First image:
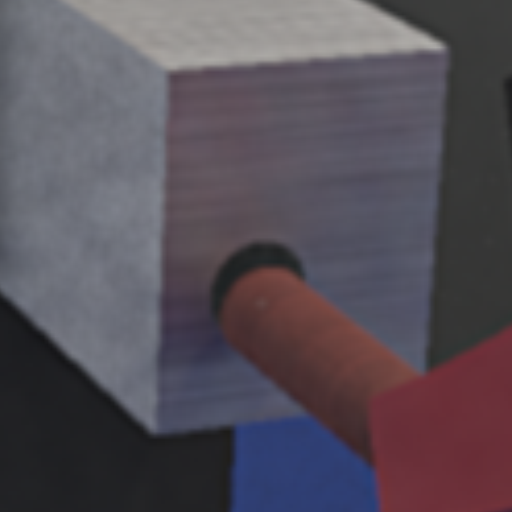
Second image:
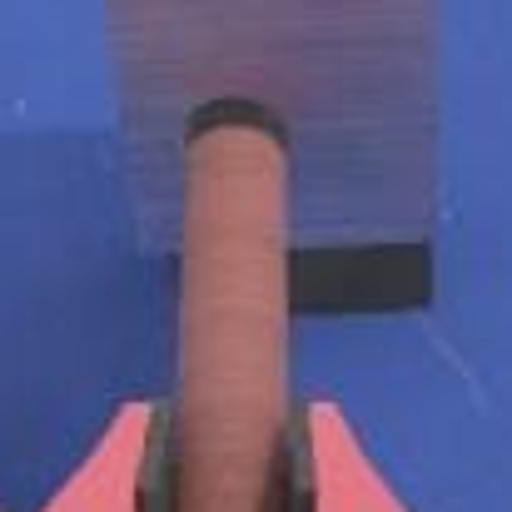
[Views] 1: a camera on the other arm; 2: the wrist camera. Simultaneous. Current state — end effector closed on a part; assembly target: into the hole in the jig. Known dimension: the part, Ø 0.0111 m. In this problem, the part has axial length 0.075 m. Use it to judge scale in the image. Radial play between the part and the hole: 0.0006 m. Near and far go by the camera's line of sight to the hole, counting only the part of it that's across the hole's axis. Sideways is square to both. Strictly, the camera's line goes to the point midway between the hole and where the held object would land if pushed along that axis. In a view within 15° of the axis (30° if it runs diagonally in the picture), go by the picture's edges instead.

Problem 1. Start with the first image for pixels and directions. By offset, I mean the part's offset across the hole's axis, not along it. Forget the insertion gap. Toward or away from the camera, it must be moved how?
Toward the camera

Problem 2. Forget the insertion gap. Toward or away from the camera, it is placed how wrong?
Too far away from the camera

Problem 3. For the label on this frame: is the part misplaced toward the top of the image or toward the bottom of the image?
Bottom

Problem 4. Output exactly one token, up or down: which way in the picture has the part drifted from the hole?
down
